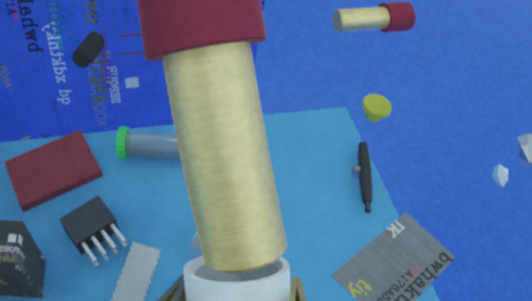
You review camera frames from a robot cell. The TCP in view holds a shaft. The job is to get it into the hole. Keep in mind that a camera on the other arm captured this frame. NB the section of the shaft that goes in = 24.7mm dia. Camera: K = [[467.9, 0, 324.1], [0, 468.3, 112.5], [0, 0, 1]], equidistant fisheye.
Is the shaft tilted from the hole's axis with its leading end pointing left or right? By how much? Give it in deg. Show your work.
Leading end at (246, 257)
50 mm back along its center line: (212, 87)
If it were straight, that would be at (240, 85)
The difference has a component of 28.0 px left
At about 3.56 px/mm, that's 28.0 / 3.56 = 7.9 mm
Its tail end leans asin(7.9 / 50) = 9° that way, so its leading end points right
So: 9° right

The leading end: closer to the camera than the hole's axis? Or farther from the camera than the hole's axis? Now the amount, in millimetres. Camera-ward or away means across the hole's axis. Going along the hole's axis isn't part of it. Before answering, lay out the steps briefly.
Leading end at (246, 257), hole at (236, 266)
Gap along the axis ≈ 3.4 mm
Pushed straight in, it lands at (247, 267)
Its miss has a component of 2.3 px closer to the camera
Scale that way ≈ 1.05 px/mm
Offset = 2.3 / 1.05 = 2.2 mm
So: 2.2 mm closer

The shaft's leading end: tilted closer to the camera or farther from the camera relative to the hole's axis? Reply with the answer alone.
farther

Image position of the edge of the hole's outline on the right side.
(277, 264)

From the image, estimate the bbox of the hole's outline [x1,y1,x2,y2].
[194, 254, 277, 280]

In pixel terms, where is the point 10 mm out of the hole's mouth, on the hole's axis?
(234, 234)

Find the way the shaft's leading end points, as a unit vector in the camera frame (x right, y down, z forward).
[0.16, 0.98, 0.10]

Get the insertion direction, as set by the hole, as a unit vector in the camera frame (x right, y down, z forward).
[0.02, 1.00, 0.00]

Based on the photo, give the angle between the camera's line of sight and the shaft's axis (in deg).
69

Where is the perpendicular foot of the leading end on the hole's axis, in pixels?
(235, 255)
